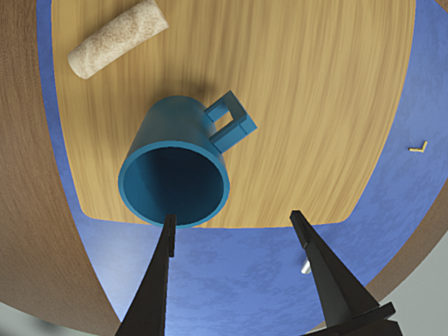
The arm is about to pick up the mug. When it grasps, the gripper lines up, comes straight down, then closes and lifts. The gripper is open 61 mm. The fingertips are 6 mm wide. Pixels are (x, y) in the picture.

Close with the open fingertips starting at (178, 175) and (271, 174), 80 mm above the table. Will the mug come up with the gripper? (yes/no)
yes
